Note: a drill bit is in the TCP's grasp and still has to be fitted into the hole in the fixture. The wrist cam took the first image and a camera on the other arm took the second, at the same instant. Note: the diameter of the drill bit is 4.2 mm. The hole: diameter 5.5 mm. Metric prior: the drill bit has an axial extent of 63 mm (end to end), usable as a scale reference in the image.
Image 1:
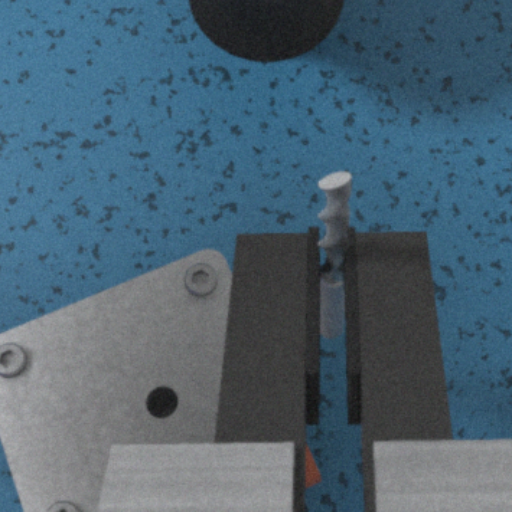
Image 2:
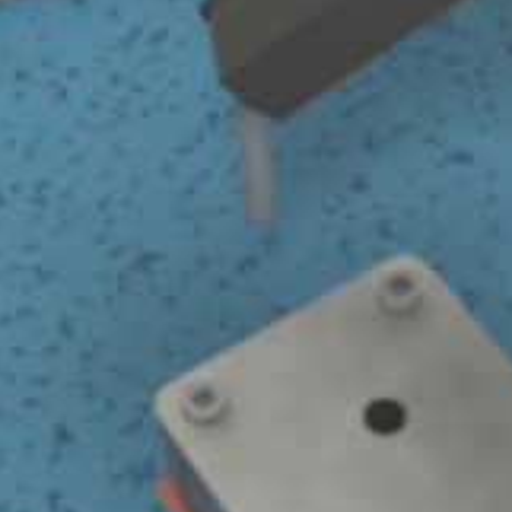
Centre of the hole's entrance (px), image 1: (162, 402)
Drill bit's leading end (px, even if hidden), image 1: (330, 327)
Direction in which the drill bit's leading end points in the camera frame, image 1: [-0.02, 0.44, 0.90]
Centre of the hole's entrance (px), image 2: (384, 416)
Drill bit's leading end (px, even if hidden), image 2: (260, 211)
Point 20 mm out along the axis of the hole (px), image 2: (382, 319)
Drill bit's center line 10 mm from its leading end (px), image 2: (254, 155)
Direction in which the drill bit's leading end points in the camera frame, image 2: [0.08, 0.43, 0.90]
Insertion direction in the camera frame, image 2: [0.09, 0.42, 0.90]
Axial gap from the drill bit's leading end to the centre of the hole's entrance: 7 mm
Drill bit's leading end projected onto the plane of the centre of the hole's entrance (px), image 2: (264, 244)
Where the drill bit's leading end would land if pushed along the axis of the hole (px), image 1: (331, 338)

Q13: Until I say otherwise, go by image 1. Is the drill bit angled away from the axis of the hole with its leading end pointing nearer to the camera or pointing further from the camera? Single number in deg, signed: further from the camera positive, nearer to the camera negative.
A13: 1

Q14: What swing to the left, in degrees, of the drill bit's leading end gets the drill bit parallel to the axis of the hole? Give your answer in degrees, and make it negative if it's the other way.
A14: -1

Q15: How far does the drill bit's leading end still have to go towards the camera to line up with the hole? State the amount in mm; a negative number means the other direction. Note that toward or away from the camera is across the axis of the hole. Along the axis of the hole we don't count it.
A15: 3

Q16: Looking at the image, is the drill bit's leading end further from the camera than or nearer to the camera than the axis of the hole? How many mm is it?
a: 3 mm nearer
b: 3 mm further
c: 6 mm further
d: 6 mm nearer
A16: b

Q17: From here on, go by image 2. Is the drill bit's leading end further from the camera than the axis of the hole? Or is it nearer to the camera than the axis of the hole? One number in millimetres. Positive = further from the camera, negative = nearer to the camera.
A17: 28

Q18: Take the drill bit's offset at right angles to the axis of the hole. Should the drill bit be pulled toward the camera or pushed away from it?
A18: pulled

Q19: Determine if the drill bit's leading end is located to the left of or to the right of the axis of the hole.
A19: Left

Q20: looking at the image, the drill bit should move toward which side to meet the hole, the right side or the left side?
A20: the right side
